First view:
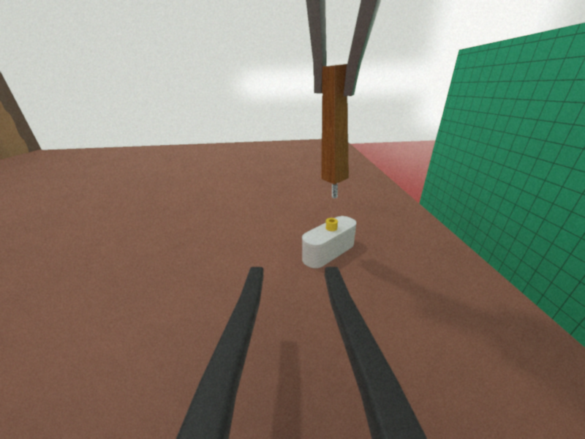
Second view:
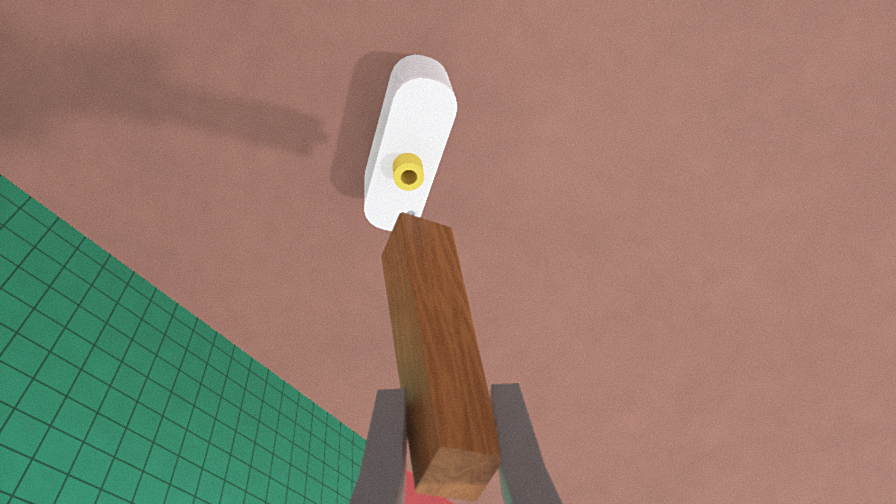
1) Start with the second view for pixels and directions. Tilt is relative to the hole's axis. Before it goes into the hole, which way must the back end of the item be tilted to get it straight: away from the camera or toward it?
The back end must be tilted 6.2° away from the camera.
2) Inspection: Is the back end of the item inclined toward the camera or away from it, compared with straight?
The back end is inclined 6.2° toward the camera.
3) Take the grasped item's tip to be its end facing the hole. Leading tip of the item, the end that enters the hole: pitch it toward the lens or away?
Toward the lens
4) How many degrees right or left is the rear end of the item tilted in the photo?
1.6° right.
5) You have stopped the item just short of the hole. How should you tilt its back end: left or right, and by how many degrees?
Left, 1.6°
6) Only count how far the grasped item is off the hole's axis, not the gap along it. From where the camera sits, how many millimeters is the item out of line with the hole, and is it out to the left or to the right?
0.9 mm, to the left
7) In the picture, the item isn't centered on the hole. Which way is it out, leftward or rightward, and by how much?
Leftward, 0.9 mm
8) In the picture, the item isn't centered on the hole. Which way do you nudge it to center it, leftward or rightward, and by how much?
Rightward, 0.9 mm
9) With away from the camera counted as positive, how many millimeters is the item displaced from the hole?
1.9 mm
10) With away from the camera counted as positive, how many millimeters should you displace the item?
-1.9 mm
